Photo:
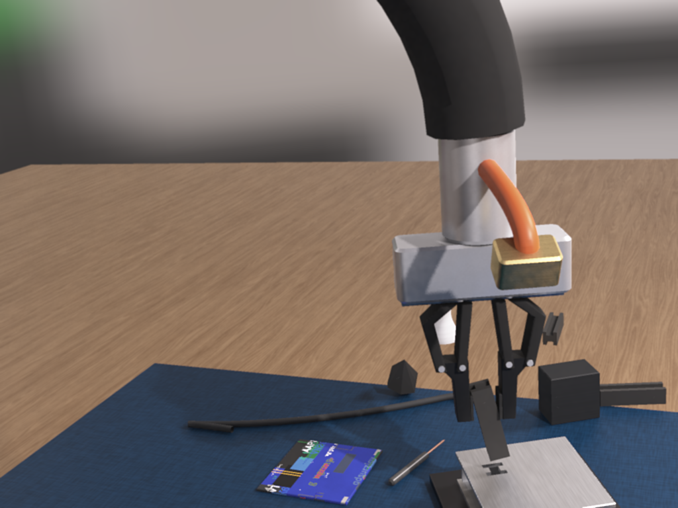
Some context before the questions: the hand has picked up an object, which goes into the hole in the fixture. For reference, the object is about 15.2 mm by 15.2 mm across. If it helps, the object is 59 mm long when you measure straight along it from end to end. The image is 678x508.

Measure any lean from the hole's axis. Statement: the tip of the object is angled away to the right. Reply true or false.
true
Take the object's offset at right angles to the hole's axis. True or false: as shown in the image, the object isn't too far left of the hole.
True
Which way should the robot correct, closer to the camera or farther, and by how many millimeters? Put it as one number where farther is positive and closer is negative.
-3.3 mm
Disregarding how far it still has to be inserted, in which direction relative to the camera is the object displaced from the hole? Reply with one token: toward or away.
away
